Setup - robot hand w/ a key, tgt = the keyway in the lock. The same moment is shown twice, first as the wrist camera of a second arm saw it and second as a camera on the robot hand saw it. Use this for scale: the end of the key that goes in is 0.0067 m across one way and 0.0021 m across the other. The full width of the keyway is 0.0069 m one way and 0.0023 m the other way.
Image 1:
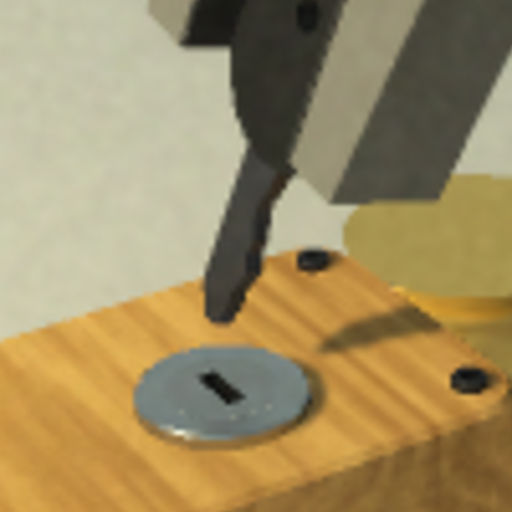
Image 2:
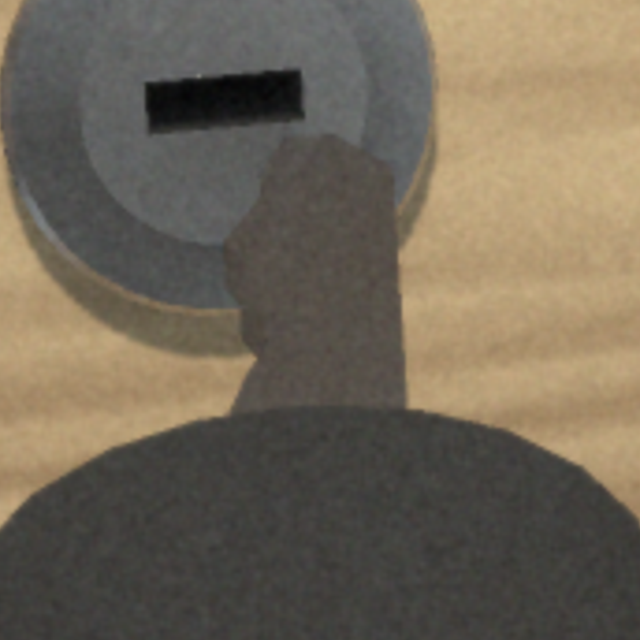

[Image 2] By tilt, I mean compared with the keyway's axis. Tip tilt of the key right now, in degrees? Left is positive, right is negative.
-10°
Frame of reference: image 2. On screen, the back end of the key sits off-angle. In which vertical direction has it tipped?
Down
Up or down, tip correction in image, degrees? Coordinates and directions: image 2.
Down 16°
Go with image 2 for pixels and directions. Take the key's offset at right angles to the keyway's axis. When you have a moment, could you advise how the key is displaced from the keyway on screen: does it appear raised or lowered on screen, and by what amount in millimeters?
Lowered, 1 mm
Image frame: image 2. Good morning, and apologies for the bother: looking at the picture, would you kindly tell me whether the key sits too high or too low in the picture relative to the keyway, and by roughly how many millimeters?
Too low, by 1 mm
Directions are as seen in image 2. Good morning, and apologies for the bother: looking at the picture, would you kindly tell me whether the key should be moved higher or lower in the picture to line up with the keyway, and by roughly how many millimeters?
Higher, by 1 mm
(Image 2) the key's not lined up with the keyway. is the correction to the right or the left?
to the left
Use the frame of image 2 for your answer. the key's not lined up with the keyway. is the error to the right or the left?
to the right
